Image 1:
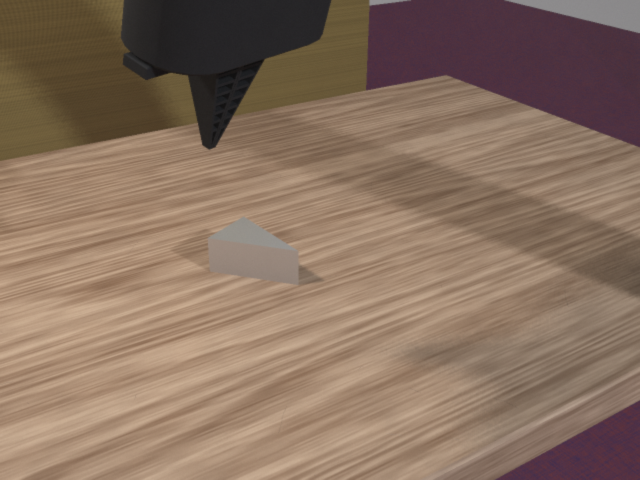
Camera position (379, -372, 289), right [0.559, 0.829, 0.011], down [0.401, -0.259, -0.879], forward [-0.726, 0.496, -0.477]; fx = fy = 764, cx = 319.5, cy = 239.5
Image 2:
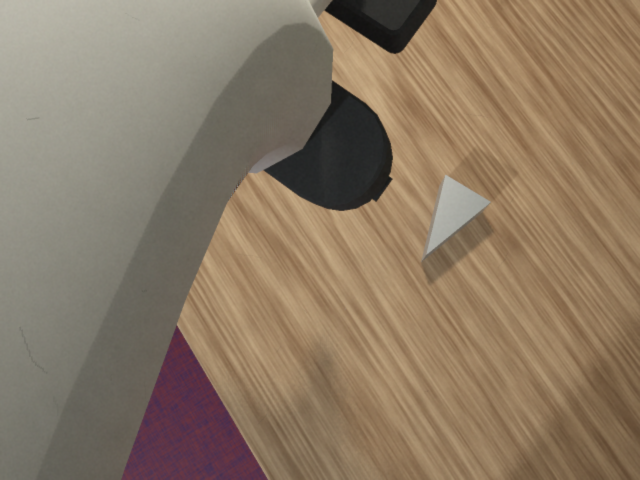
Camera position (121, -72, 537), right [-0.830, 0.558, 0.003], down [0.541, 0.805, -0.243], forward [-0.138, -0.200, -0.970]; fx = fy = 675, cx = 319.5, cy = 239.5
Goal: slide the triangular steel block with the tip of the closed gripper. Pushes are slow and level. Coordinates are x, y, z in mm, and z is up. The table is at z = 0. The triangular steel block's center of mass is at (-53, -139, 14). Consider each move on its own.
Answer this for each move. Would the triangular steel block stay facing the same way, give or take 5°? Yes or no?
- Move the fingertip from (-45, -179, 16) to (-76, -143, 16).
No
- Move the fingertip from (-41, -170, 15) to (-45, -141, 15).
No
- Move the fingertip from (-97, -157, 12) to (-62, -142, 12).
Yes
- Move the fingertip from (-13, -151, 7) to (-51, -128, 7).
No
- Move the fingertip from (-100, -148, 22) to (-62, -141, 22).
Yes
